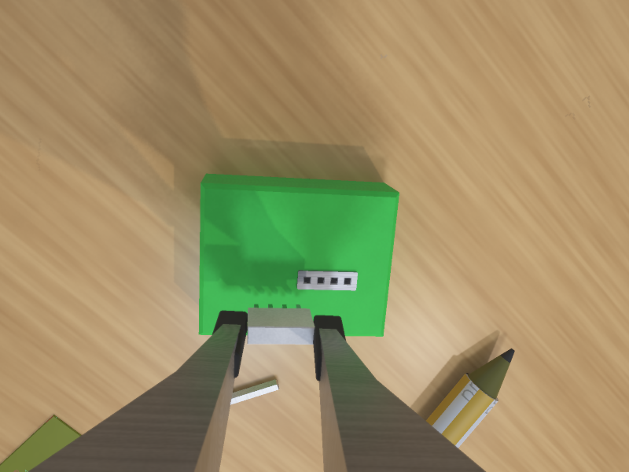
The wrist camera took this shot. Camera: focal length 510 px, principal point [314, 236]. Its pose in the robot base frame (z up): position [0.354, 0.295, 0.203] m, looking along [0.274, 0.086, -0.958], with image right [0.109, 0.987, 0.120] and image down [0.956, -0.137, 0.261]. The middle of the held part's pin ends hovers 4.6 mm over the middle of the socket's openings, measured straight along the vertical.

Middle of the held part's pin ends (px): [277, 306]
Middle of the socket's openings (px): [327, 280]
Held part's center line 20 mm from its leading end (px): [280, 329]
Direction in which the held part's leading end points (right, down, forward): [-0.12, -0.25, 0.96]
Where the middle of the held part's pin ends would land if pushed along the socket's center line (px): [276, 301]
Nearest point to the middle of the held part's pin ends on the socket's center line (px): [329, 285]
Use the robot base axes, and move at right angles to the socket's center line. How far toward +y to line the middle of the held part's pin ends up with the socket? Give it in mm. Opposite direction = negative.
19.8
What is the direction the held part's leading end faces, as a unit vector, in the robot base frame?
[0.01, 0.00, -1.00]
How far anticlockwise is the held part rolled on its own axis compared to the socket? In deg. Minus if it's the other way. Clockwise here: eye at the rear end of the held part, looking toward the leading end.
0
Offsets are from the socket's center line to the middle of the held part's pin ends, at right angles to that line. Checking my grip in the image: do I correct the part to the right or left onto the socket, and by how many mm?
Right, 20.3 mm
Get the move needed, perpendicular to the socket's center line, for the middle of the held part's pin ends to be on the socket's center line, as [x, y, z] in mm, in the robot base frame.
[-5.1, 19.8, 0.0]
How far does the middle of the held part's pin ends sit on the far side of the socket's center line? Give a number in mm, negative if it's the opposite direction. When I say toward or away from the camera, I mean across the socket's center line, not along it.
2.6
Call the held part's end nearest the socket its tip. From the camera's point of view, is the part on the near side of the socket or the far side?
The far side.
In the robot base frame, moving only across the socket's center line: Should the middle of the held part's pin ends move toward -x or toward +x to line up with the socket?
-x
